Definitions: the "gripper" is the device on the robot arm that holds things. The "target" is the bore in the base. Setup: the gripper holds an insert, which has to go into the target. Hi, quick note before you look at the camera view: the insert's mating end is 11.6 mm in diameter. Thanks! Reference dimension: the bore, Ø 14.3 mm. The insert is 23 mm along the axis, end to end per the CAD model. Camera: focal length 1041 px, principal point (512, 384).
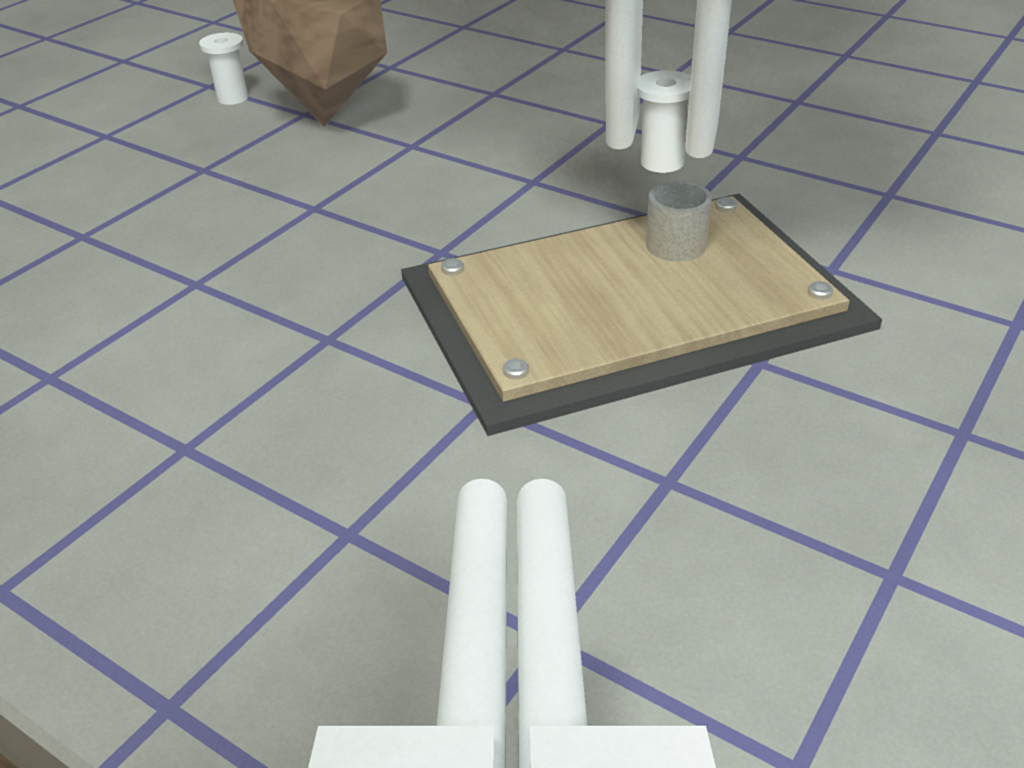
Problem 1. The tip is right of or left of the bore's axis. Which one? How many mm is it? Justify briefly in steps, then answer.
Tip at (662, 162), bore at (680, 195)
Gap along the axis ≈ 9.2 mm
Pushed straight in, it lands at (660, 192)
Its miss has a component of 20.0 px left
Scale that way ≈ 3.66 px/mm
Offset = 20.0 / 3.66 = 5.5 mm
Final answer: left, 5.5 mm
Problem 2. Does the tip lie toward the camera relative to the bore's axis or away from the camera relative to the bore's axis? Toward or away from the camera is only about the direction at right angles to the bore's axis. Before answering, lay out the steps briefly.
Tip at (662, 162), bore at (680, 195)
Gap along the axis ≈ 9.2 mm
Pushed straight in, it lands at (660, 192)
Its miss has a component of 2.7 px away from the camera
Scale that way ≈ 1.78 px/mm
Offset = 2.7 / 1.78 = 1.5 mm
Final answer: away
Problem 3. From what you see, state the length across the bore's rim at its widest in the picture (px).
52 px
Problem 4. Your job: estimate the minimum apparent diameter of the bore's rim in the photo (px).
25 px
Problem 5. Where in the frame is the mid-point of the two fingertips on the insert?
(661, 134)
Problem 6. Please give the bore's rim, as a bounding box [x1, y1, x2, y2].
[654, 183, 706, 209]
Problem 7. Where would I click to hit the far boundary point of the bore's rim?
(681, 183)
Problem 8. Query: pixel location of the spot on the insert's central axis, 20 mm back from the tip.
(665, 92)
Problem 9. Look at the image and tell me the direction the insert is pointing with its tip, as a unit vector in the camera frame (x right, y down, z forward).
[0.05, 0.77, 0.63]
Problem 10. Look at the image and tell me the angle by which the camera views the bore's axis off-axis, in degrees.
61 degrees
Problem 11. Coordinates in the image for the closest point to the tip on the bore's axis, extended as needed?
(682, 165)
